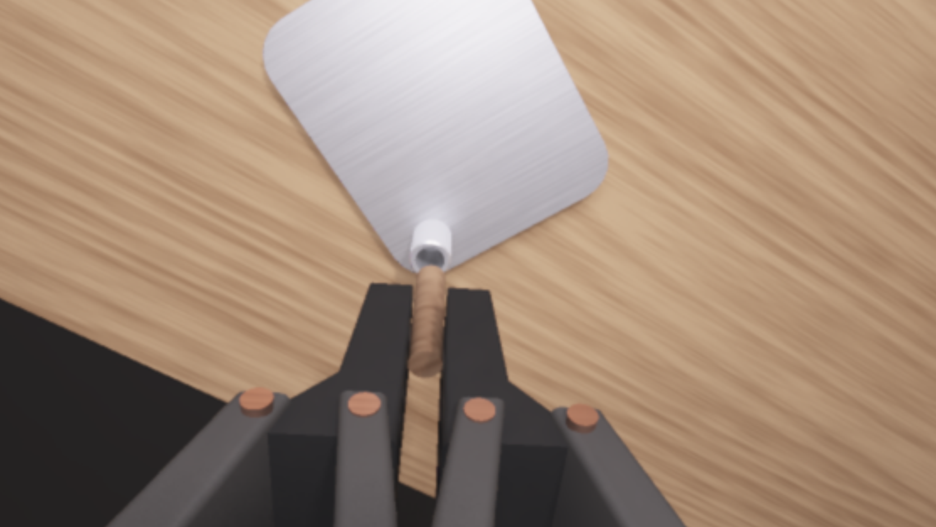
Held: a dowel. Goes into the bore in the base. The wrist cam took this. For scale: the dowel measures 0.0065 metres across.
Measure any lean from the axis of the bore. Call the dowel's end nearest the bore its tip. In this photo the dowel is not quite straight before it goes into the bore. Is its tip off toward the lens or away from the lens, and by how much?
Toward the lens, 5°
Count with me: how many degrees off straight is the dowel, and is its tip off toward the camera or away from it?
5 degrees, toward the camera.
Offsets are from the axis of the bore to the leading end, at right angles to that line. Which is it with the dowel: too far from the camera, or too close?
Too far from the camera, 0.7 mm.
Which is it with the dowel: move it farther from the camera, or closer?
Move it closer to the camera, 0.7 mm.
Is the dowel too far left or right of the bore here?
right
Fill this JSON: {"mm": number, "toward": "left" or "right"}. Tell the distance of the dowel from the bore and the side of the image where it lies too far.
{"mm": 0.6, "toward": "right"}
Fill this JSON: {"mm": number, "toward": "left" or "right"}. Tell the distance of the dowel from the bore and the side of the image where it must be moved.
{"mm": 0.6, "toward": "left"}
